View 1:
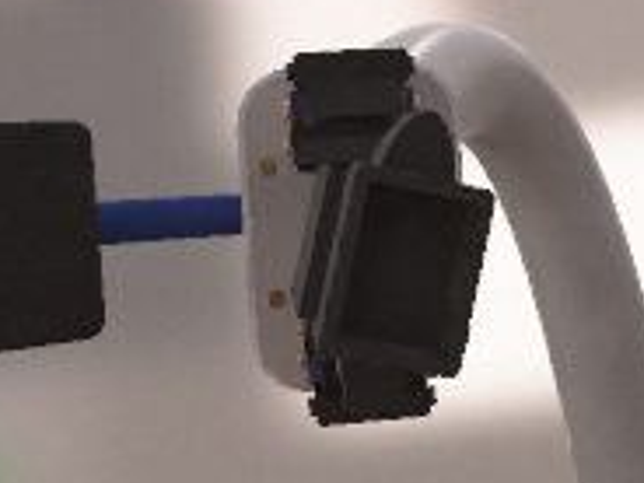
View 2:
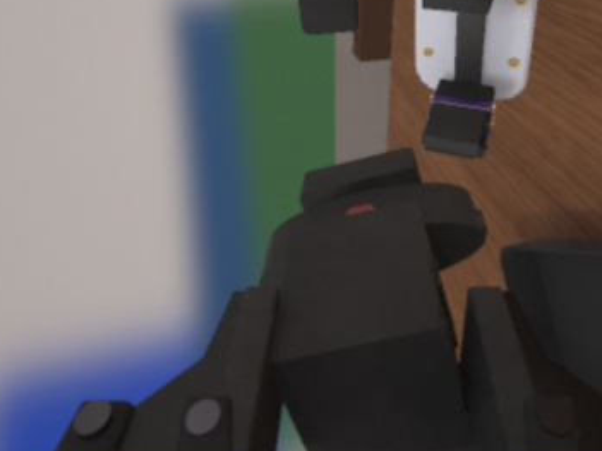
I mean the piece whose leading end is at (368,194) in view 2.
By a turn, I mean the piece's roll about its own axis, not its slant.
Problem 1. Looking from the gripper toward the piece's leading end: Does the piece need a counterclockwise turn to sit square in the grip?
no

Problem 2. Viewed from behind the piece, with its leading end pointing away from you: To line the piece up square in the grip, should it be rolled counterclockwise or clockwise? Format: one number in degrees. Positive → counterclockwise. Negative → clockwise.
-16
